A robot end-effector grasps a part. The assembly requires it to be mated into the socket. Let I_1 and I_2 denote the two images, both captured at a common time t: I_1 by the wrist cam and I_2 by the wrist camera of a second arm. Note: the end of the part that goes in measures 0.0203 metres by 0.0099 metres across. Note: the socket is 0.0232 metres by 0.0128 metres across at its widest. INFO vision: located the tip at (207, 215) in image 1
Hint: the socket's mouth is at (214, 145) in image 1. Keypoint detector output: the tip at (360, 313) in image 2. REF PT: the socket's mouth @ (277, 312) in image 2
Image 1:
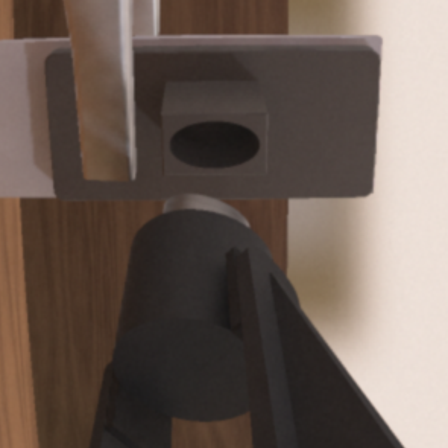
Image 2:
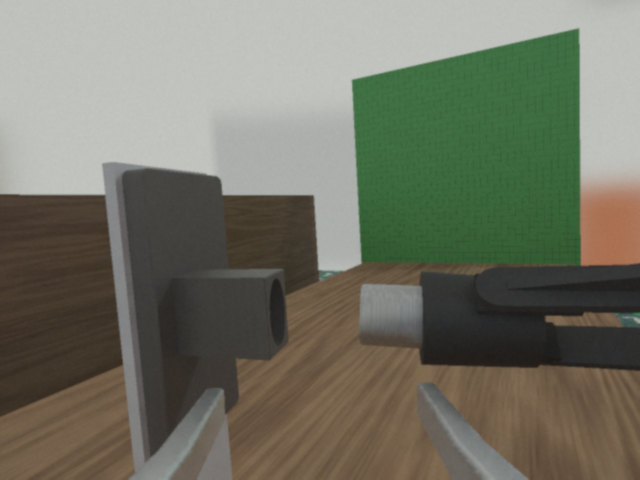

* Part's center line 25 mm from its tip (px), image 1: (201, 278)
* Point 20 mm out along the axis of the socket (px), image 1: (216, 172)
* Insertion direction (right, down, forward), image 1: [0.00, -0.34, 0.94]
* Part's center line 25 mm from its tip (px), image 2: (437, 317)
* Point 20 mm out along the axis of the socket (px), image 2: (335, 313)
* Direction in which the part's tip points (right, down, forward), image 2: [-0.98, -0.02, 0.18]
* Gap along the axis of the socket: 26.9 mm
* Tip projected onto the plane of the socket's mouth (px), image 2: (286, 312)
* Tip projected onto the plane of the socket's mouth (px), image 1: (206, 173)

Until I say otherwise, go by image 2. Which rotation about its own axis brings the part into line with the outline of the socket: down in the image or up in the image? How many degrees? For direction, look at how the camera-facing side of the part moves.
21° down

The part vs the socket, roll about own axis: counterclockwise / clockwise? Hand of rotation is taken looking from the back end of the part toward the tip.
Clockwise

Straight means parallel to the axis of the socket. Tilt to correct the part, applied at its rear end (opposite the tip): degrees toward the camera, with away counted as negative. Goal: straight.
7°

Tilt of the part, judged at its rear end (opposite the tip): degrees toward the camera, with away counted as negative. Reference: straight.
-7°

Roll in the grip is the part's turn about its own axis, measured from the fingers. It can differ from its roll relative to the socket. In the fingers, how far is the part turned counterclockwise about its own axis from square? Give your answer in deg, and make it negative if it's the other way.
26

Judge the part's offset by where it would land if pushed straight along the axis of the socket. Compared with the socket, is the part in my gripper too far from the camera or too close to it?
It's too far from the camera.

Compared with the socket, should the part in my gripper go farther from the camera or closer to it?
It should go closer to the camera.

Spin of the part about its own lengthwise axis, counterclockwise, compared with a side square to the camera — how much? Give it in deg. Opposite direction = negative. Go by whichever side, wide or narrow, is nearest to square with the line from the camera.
-5

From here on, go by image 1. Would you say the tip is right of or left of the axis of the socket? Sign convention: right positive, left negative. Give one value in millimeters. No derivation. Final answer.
-2.4

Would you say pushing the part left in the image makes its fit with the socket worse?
Yes

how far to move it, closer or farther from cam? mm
closer, 7.6 mm

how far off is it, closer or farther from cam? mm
farther, 7.6 mm
